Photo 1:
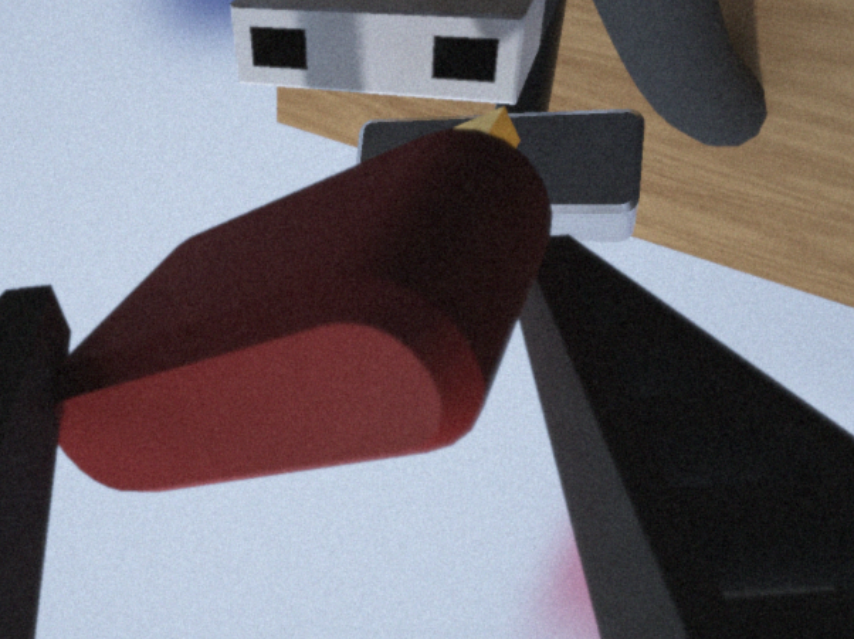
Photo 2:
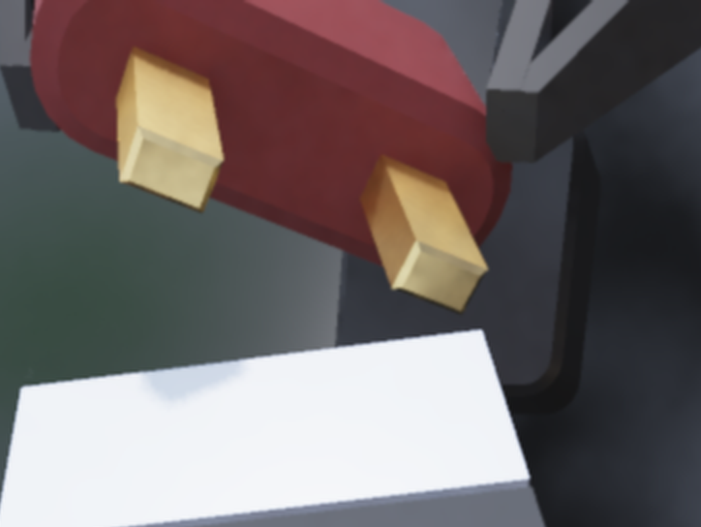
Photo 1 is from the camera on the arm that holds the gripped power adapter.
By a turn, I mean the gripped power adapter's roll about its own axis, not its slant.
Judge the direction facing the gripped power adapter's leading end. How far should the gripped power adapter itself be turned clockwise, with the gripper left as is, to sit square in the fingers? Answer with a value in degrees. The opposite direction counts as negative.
-27.7

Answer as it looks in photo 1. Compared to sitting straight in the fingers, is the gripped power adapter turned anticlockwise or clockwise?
anticlockwise

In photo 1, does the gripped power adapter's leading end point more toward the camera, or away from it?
away
